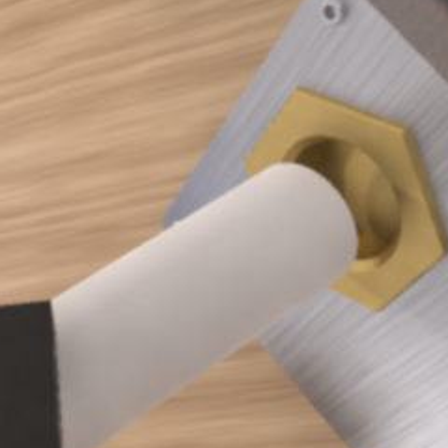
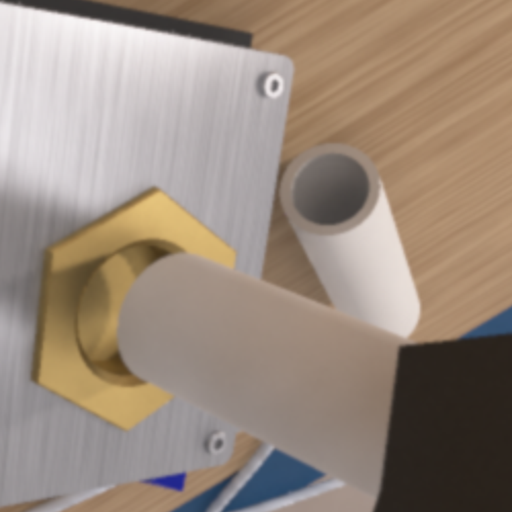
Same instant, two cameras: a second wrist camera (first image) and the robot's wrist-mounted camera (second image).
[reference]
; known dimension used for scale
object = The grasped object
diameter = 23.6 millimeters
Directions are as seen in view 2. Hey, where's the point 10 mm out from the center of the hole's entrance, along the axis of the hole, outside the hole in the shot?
x=179, y=330

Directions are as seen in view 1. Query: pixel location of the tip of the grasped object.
x=302, y=223

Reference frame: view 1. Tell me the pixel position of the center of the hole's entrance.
x=336, y=205

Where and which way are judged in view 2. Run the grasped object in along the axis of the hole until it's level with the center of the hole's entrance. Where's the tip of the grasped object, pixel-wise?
x=148, y=306

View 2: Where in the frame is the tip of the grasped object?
x=175, y=319

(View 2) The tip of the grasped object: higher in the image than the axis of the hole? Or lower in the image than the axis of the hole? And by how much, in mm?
1.5 mm higher

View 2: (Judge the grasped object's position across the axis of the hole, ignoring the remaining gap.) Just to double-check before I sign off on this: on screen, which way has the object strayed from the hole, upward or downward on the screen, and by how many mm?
Upward, 1.5 mm

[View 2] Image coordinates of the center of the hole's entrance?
x=143, y=313

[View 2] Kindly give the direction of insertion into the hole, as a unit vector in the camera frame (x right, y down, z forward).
[-0.78, -0.31, 0.55]

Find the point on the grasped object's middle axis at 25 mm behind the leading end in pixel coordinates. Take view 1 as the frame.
x=205, y=286

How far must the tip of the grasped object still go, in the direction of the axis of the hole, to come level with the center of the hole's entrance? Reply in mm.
7.6 mm

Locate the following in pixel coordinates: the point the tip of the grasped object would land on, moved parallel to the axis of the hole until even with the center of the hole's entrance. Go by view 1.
x=330, y=205

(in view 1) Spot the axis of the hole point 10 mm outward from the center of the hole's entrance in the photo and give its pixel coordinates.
x=300, y=229
